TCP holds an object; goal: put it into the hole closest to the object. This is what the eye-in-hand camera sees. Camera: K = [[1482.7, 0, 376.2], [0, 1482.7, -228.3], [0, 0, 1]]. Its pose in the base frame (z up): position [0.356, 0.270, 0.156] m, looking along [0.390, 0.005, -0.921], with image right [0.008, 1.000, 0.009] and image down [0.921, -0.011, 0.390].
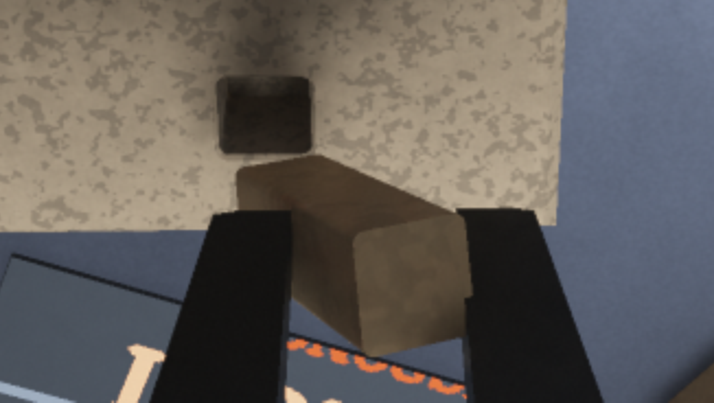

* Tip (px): [285, 209]
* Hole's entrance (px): [264, 118]
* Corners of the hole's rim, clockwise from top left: [214, 79], [309, 78], [312, 156], [219, 157]
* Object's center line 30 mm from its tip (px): [391, 270]
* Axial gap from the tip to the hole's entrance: 11.9 mm
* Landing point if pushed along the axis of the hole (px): [290, 137]
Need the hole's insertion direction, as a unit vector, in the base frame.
[0.00, 0.00, -1.00]
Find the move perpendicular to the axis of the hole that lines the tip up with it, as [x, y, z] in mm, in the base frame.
[-2.6, -2.8, 0.0]
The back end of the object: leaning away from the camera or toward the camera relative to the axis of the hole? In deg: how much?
Toward, 31 deg
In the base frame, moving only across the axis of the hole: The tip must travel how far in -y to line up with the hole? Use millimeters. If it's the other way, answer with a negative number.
2.8
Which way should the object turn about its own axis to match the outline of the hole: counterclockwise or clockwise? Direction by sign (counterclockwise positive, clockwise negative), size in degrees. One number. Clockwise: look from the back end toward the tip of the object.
0
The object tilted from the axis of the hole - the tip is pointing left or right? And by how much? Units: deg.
Left, 18 deg
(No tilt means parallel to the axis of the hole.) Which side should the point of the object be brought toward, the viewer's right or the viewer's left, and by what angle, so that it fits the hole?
The viewer's right, 18°
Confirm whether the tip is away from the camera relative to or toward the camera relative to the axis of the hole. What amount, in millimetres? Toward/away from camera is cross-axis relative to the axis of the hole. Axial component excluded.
Away, 2.2 mm
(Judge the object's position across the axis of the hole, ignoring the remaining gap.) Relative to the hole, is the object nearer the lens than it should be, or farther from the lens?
Farther
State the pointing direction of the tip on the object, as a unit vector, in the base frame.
[0.45, -0.35, -0.82]
